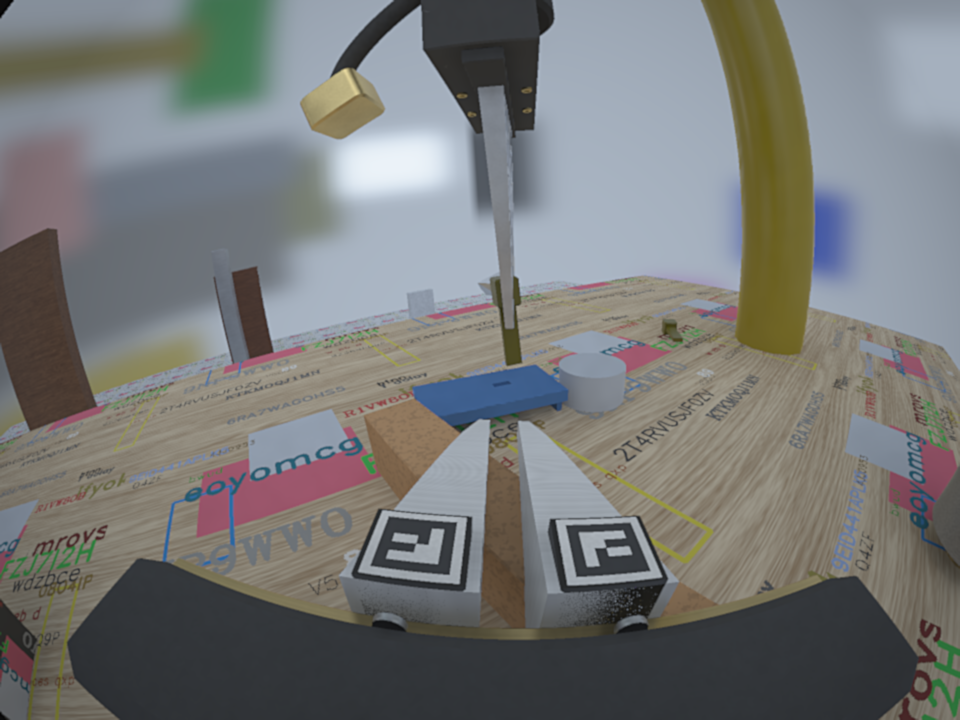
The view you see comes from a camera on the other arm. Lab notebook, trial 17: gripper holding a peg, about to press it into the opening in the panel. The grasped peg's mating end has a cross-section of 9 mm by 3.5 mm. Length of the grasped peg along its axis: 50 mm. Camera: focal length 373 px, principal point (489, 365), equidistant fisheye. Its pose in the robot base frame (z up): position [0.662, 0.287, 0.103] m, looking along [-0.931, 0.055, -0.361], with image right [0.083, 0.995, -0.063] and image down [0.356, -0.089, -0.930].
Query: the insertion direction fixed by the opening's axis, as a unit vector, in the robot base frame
[0.00, 0.00, -1.00]
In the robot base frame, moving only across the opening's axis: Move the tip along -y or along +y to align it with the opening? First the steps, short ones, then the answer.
Move right ≈ -7.5 mm, along [0.11, 0.99, 0.00]
Move to the far side ≈ 0.0 mm, along [-0.99, 0.11, 0.00]
y: -7.5 × 0.99 + 0.0 × 0.11 = -7.4 mm
Answer: -y
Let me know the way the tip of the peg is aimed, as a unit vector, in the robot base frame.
[-0.02, 0.07, -1.00]
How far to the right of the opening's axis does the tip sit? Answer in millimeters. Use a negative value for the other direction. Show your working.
Tip at (513, 363), opening at (501, 383)
Gap along the axis ≈ 12.0 mm
Pushed straight in, it lands at (514, 383)
Its miss has a component of 13.0 px right
Scale that way ≈ 1.74 px/mm
Offset = 13.0 / 1.74 = 7.5 mm
Answer: 7.5
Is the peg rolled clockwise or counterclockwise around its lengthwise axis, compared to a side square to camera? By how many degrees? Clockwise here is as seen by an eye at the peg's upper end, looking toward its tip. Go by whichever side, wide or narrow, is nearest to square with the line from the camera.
Unclear from this view: somewhere between 8° clockwise and 21° counterclockwise. I'd look again from closer, or from another side.
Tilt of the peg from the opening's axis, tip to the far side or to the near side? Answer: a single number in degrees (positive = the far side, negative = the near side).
1
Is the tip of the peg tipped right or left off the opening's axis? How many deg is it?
right, 4°
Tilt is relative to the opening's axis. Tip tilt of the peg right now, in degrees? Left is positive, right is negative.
-4°
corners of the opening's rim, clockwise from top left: (491, 383), (508, 380), (511, 383), (494, 387)
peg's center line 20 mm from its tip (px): (509, 330)
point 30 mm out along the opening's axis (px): (498, 333)
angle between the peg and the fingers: 4°
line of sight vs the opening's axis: 66°
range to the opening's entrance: 21.5 cm
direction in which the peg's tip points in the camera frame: [0.13, 0.92, 0.38]
